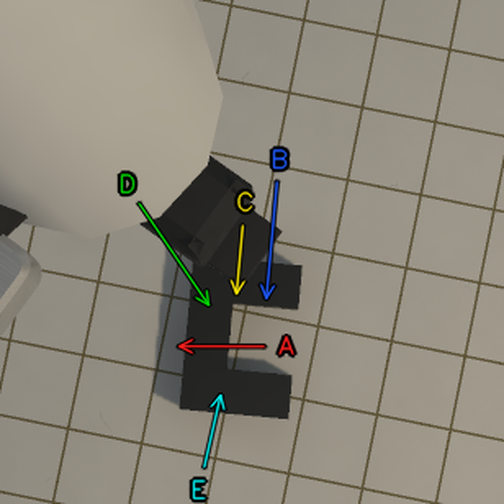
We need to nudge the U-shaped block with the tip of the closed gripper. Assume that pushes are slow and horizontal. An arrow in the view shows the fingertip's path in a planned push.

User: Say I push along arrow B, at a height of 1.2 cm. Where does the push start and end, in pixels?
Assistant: From (277, 181) to (266, 298)

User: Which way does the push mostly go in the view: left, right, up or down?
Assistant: down

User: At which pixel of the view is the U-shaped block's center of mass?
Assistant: (233, 336)

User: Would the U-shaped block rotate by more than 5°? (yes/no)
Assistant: yes
